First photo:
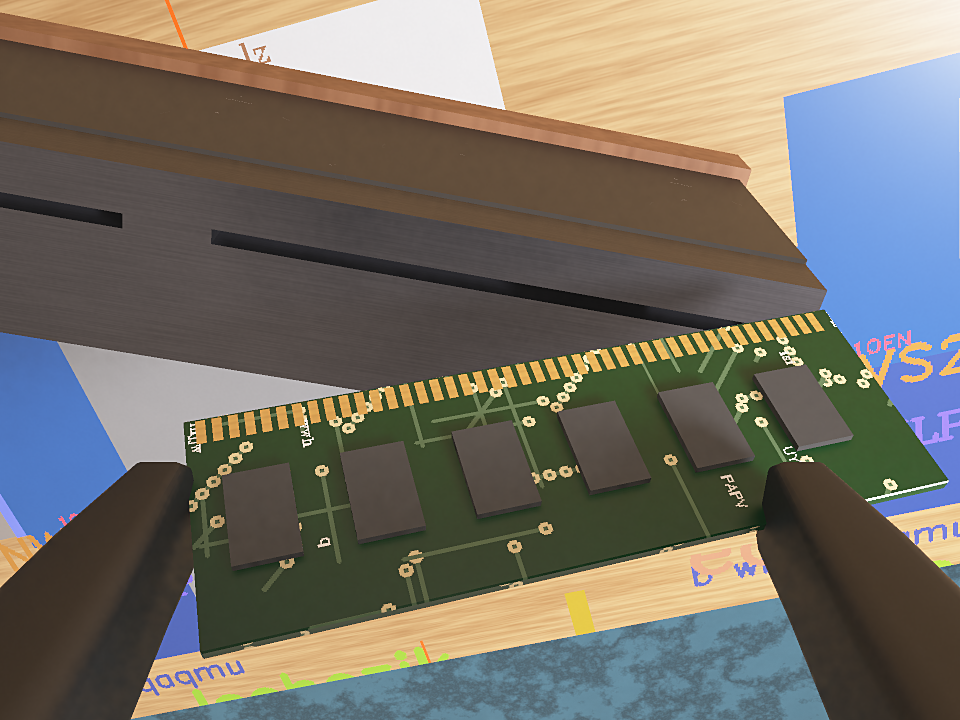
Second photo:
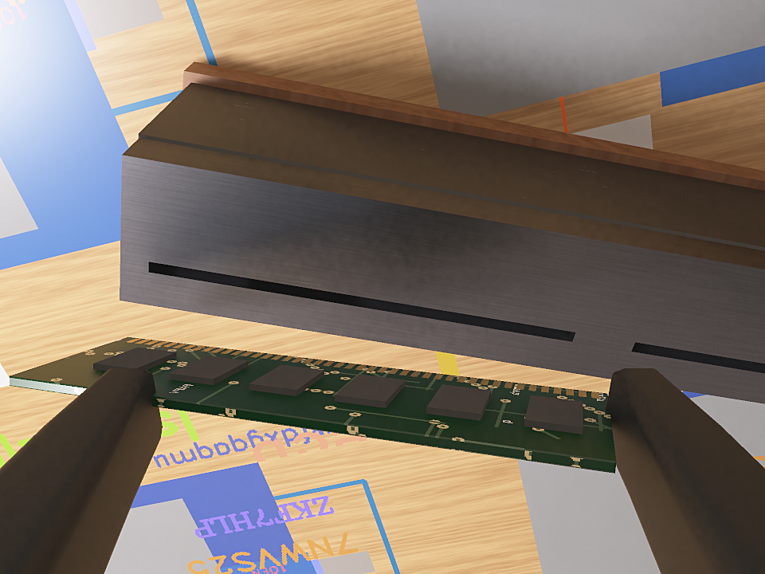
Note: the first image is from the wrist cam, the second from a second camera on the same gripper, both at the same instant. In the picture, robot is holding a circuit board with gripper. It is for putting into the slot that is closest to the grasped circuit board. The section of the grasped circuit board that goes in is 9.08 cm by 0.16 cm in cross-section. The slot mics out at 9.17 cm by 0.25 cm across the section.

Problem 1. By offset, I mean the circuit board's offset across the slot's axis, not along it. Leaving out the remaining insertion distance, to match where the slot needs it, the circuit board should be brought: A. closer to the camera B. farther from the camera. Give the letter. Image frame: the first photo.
A

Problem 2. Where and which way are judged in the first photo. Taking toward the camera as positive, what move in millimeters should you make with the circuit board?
1 mm

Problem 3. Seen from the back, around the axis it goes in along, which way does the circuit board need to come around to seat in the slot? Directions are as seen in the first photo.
Clockwise

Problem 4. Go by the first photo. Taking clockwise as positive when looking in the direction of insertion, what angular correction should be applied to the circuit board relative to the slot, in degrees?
11°

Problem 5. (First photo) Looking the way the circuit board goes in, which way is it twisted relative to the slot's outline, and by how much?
Counterclockwise, 11°

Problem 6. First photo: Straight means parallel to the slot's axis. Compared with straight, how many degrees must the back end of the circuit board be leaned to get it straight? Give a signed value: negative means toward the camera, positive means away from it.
-22°

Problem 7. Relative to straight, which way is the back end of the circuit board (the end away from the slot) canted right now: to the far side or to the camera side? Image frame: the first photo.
Far side

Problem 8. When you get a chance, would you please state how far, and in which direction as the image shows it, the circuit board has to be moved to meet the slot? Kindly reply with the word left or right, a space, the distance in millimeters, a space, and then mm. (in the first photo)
left 3 mm

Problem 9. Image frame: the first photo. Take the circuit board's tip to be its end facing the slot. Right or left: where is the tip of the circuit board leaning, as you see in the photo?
left

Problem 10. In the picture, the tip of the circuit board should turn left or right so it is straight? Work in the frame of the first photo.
right
